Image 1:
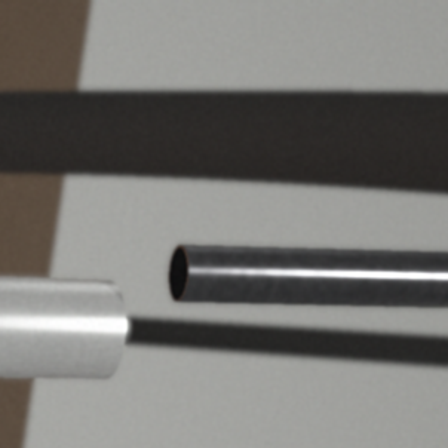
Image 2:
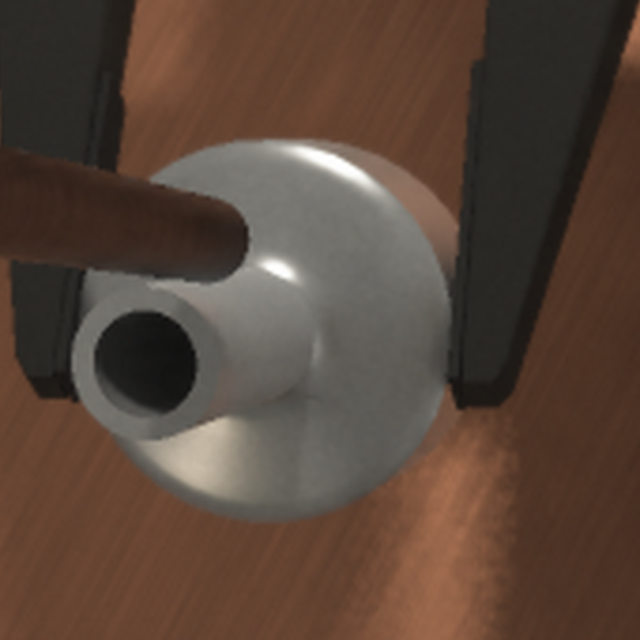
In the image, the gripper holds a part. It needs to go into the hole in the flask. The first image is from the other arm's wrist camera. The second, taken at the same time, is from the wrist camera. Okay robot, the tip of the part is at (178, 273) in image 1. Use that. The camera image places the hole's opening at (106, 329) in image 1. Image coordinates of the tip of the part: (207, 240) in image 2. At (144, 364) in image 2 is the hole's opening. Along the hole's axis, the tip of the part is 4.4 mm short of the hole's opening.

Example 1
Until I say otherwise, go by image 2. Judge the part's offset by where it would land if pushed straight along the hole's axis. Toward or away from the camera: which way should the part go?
Away from the camera
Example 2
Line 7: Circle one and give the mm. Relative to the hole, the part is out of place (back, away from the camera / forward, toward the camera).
Forward, toward the camera, 8.4 mm
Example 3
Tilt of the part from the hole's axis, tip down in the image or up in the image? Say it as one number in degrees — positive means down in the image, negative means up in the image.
5
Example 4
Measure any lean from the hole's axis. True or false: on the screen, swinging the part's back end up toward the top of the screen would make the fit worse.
True
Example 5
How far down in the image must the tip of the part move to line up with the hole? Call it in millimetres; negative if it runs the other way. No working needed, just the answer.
8.5
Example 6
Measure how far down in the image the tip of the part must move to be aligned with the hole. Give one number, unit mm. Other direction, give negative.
8.5
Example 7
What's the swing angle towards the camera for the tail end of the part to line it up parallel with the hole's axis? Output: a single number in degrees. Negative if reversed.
-1
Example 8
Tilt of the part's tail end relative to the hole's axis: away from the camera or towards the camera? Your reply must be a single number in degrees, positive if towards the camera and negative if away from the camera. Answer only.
1
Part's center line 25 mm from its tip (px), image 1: (389, 278)
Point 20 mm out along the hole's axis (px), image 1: (256, 333)
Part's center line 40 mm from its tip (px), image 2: (26, 206)
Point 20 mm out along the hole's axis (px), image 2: (59, 387)
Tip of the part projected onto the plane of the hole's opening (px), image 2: (223, 238)
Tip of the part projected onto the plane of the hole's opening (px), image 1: (141, 272)
